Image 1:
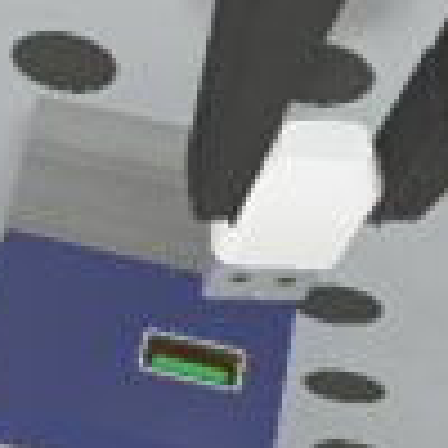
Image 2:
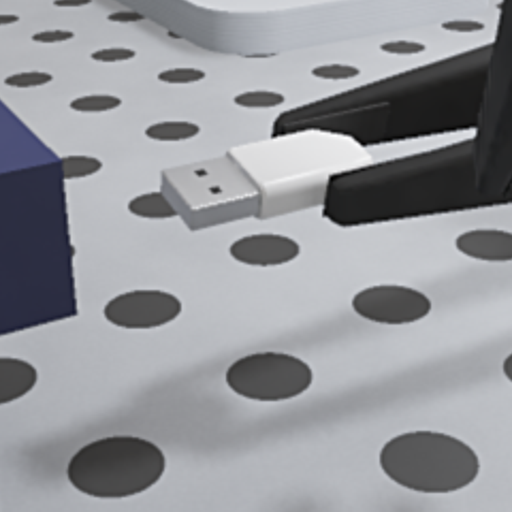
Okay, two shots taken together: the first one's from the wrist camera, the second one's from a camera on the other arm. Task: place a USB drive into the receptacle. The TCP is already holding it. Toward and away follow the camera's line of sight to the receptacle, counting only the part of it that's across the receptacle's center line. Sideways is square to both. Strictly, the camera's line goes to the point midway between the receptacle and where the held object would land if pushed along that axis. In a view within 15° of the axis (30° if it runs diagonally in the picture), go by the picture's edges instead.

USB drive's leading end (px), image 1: (251, 282)
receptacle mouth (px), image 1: (192, 359)
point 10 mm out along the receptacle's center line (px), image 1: (206, 330)
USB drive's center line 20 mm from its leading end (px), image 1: (291, 206)
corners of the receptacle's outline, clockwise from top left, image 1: (148, 331), (242, 354), (236, 388), (141, 365)
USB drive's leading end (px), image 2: (175, 200)
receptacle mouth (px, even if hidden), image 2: (43, 207)
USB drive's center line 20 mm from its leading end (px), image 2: (284, 174)
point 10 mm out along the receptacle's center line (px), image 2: (104, 193)
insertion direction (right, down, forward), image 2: [-0.89, 0.21, -0.41]
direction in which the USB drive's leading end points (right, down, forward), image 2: [-0.89, 0.21, -0.41]
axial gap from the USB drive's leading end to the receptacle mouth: 20.7 mm
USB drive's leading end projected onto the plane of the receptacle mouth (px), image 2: (50, 229)
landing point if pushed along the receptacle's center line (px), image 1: (217, 346)

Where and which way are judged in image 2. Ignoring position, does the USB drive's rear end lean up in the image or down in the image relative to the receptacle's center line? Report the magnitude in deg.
0°

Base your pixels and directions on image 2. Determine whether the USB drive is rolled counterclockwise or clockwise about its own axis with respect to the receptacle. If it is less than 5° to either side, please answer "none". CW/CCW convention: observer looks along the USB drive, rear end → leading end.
counterclockwise

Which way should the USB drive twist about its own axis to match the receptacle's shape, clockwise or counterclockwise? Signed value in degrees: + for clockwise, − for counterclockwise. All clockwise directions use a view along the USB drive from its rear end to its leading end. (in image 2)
12

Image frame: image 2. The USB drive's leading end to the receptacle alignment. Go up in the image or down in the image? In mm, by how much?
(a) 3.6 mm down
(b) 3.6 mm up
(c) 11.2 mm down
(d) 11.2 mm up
b

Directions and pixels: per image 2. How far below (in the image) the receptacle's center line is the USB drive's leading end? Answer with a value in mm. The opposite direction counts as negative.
3.6

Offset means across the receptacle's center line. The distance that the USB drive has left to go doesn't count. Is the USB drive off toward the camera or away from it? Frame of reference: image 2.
toward

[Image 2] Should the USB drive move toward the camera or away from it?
away

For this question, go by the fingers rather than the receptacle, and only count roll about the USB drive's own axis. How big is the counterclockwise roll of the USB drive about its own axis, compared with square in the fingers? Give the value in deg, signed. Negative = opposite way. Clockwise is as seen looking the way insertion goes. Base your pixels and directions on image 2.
-3

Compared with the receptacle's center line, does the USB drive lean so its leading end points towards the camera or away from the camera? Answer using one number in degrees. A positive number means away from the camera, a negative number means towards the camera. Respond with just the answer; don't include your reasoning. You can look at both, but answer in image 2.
0

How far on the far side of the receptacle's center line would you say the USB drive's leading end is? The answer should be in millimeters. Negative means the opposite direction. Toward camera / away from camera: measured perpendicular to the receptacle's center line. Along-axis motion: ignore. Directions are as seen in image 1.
3.3
